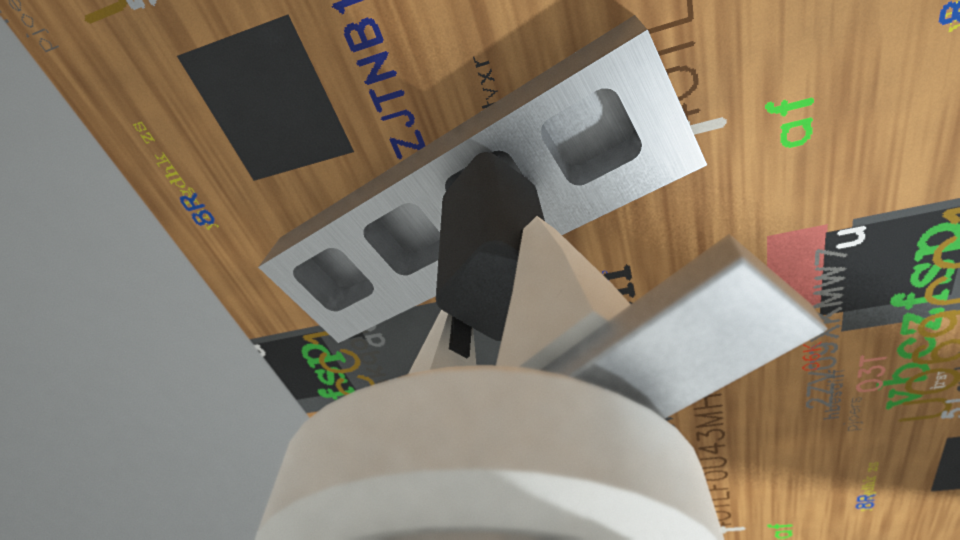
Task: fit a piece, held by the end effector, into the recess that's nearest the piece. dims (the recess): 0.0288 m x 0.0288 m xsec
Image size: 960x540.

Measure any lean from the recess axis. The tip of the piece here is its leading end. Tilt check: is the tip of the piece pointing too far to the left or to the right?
left
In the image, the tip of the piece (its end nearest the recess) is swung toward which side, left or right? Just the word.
left
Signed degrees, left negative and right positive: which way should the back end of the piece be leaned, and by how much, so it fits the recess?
-6°
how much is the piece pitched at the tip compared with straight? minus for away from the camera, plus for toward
-2°
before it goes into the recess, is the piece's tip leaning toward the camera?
no
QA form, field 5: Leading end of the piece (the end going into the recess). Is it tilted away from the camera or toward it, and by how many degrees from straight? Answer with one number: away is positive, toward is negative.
2°
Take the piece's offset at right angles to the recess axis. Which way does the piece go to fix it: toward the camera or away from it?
Away from the camera, 0.9 mm.
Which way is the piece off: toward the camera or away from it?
Toward the camera, 0.9 mm.
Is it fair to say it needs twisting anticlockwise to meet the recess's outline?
No
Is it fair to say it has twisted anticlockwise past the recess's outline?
Yes
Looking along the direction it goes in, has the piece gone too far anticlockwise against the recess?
Yes
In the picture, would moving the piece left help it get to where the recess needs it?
No
